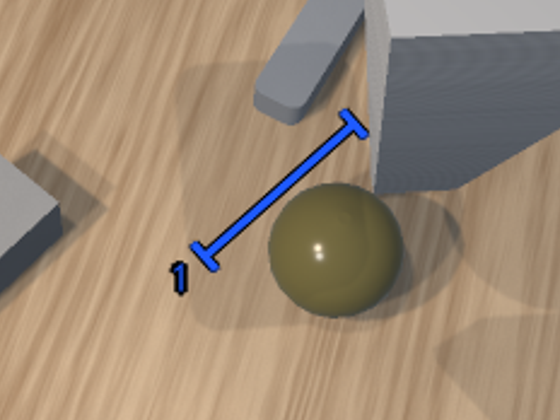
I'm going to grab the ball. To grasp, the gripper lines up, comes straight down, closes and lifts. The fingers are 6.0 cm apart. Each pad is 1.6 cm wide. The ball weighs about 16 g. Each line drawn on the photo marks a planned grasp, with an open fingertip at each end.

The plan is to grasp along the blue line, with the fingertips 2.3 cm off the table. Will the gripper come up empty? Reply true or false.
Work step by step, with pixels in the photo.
Open fingertips: (204, 256) and (353, 124)
Way in: clear.
The fingers overlap it by 0.7 cm from their tips.
They only catch its edge, so the first finger pushes it aside.
Answer: true
